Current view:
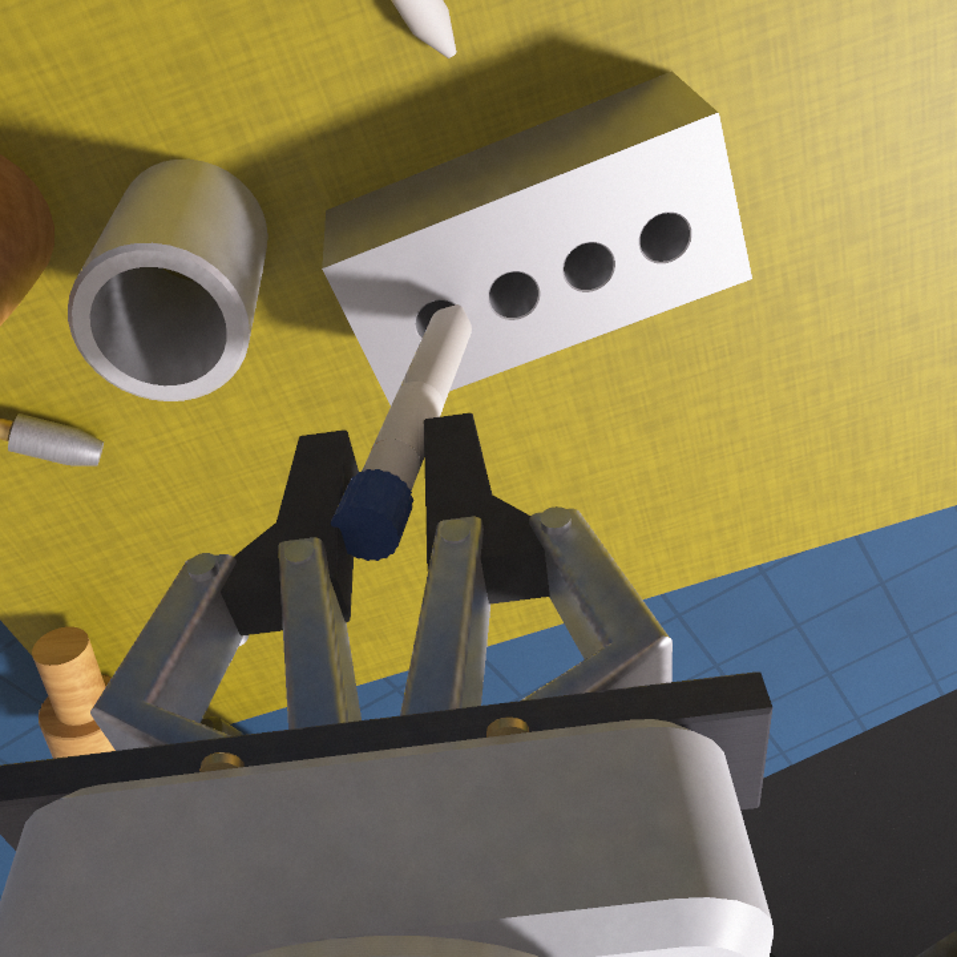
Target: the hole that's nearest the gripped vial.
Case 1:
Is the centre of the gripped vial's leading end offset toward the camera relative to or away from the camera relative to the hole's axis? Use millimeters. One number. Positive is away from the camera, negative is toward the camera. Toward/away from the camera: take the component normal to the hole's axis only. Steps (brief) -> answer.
Leading end at x=458, y=309, hole at x=440, y=323
Gap along the axis ≈ 2.1 mm
Pushed straight in, it lands at x=457, y=305
Its miss has a component of 15.5 px toward the camera
Scale that way ≈ 4.09 px/mm
Offset = 15.5 / 4.09 = 3.8 mm
=> -3.8
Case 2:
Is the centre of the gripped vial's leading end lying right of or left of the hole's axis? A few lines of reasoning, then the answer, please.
Leading end at x=458, y=309, hole at x=440, y=323
Gap along the axis ≈ 2.1 mm
Pushed straight in, it lands at x=457, y=305
Its miss has a component of 20.0 px right
Scale that way ≈ 4.5 px/mm
Offset = 20.0 / 4.5 = 4.4 mm
=> right
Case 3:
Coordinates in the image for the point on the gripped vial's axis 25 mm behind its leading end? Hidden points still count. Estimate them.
x=433, y=368
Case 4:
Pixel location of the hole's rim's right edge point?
x=464, y=319
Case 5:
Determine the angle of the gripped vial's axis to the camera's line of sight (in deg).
30
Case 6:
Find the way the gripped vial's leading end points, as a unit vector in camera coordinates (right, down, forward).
[0.18, -0.61, 0.78]
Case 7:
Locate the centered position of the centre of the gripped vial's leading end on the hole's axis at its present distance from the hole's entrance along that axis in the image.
x=441, y=328
